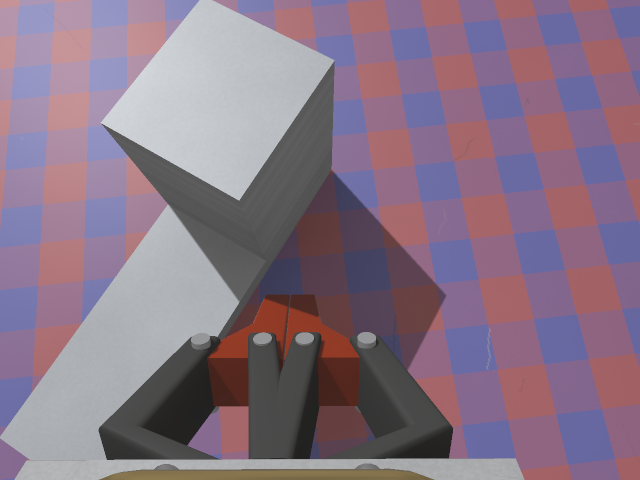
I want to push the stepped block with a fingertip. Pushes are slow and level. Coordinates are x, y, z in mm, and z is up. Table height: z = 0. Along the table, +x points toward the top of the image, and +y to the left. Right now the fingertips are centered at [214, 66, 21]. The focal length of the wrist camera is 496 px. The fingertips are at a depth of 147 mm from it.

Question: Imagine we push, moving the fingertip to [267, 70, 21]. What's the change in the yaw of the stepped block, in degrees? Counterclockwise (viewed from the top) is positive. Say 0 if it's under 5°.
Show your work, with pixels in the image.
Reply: The push goes from [291, 316] to [280, 153].
In the image, it goes mostly up.
The center of mass is at [217, 199]. Projected to the push's height, it's at [220, 204].
The push's line passes right of the center of mass.
Pushing up, right of the center of mass, turns it counterclockwise.
Answer: 17

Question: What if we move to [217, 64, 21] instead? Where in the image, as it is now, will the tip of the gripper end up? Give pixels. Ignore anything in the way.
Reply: [297, 306]

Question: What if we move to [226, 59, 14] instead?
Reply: [315, 281]

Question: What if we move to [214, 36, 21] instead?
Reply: [391, 316]
